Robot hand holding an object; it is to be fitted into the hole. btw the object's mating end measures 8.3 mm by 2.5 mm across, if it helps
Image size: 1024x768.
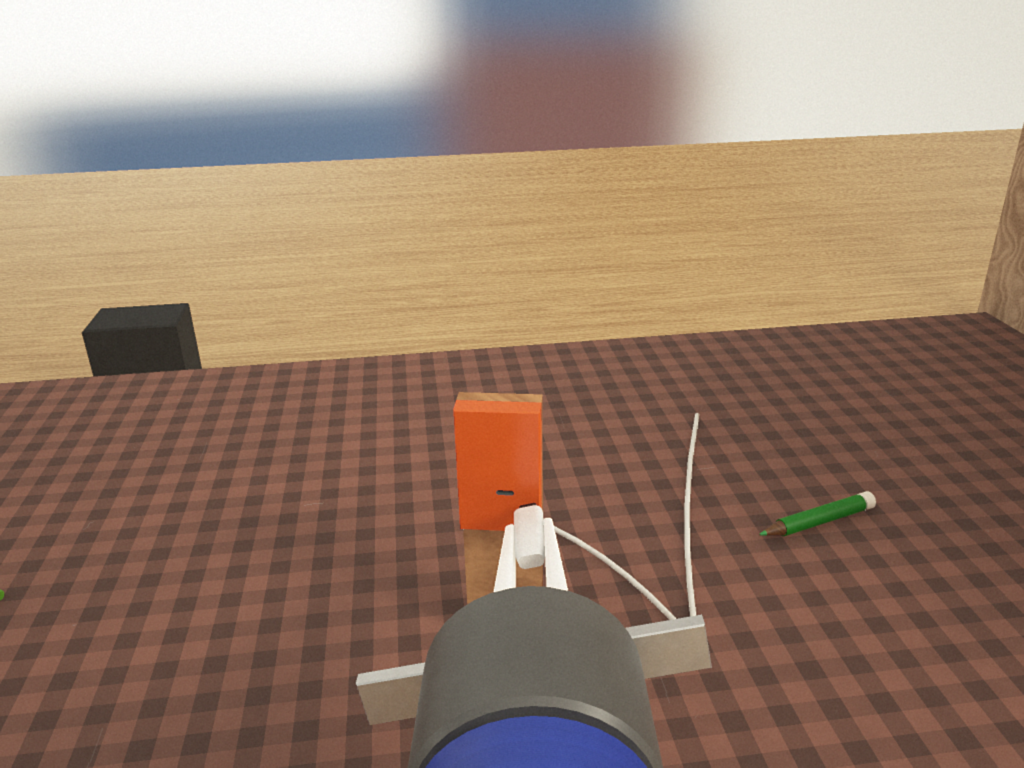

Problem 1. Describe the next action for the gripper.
Tilt the object's tail end 6° left and 6° to the far side, pivoting on its leading end. Twist it 11° clockwise, as seen from its tail end. Move the object 11.4 mm left and 3.8 mm to the near side. Then push it straight in.

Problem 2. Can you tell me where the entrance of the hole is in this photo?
(505, 492)

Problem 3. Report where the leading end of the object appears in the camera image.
(527, 505)

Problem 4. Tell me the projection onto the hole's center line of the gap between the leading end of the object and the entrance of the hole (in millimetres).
2.0

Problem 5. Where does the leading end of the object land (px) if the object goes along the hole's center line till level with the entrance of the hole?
(528, 503)
